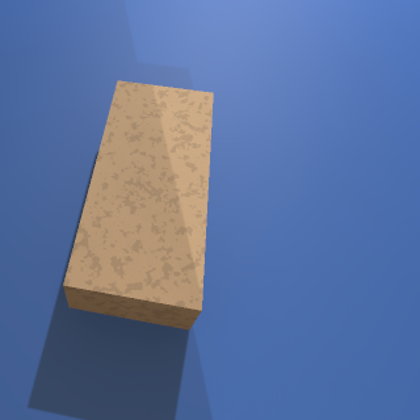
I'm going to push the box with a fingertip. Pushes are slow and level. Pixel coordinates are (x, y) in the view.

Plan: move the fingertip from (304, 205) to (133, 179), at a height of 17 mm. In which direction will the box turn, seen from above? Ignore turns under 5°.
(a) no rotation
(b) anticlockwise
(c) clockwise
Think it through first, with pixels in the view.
In the view, it goes mostly left.
The center of mass is at (148, 188). Projected to the push's height, it's at (149, 182).
The push's line passes through the center of mass.
Pushing left, through the center of mass, slides it with almost no turn.
Answer: a
